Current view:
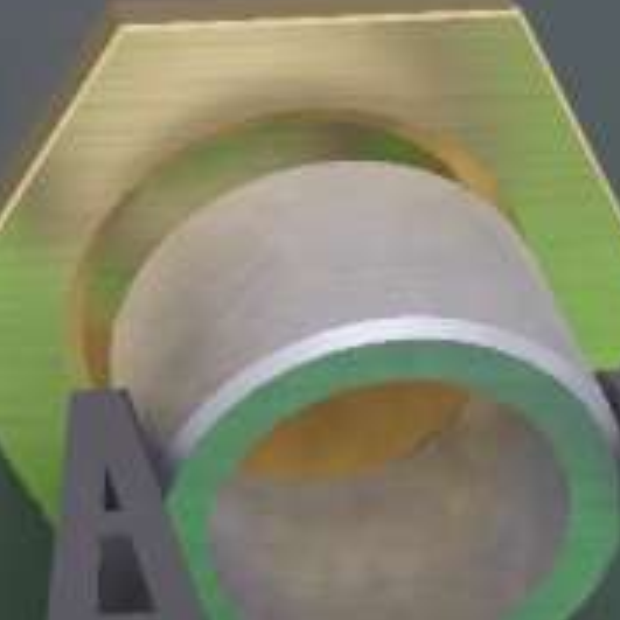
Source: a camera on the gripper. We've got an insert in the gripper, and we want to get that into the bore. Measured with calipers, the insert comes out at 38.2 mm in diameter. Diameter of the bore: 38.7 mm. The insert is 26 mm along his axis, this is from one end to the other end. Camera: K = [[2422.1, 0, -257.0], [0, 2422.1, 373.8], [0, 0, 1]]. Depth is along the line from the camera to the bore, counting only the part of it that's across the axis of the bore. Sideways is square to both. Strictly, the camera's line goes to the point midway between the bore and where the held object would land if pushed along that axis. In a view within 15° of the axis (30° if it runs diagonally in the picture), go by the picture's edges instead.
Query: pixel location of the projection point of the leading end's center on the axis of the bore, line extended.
x=316, y=367
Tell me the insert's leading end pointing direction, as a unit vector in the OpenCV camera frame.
[0.01, -0.55, 0.84]
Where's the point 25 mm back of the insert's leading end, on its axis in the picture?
x=385, y=522
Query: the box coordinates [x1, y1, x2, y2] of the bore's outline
[86, 129, 510, 504]
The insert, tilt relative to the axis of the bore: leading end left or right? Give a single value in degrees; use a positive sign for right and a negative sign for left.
3
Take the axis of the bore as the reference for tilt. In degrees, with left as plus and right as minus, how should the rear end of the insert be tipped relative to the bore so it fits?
-3°
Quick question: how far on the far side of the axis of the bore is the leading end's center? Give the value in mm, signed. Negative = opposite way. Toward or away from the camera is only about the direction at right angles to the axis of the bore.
-1.0
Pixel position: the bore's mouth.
x=297, y=324
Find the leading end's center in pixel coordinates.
x=327, y=352
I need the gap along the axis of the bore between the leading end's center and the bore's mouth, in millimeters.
8.1 mm
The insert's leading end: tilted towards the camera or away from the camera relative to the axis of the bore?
Towards
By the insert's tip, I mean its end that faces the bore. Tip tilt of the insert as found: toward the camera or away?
As found, the tip is tilted 3° toward the camera.
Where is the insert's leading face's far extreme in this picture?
x=398, y=507
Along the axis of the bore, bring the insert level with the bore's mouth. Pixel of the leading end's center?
x=307, y=310
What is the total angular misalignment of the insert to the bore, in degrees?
5°
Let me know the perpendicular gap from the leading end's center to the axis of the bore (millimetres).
1.7 mm
